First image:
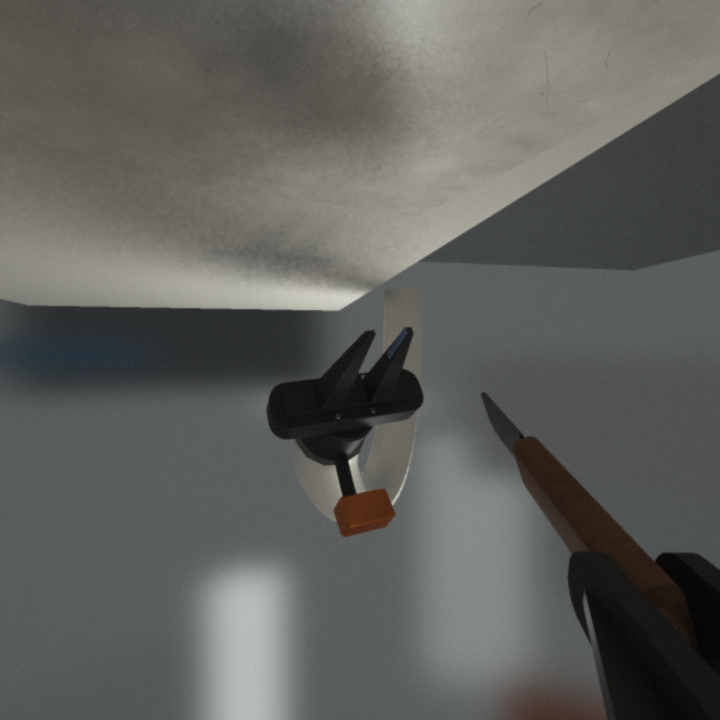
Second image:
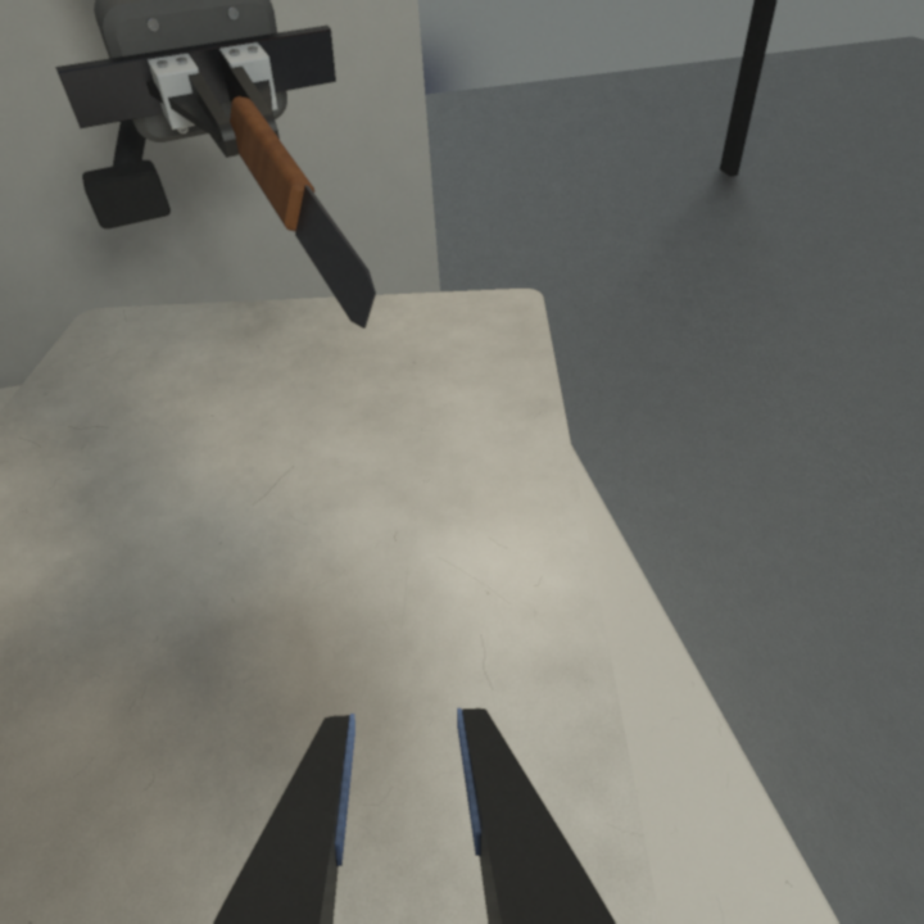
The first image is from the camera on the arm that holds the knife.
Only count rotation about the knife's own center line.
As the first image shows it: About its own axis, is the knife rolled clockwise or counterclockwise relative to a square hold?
counterclockwise

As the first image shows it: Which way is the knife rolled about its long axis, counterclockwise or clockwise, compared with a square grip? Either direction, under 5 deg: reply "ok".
counterclockwise

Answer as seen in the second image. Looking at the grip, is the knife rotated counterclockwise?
no
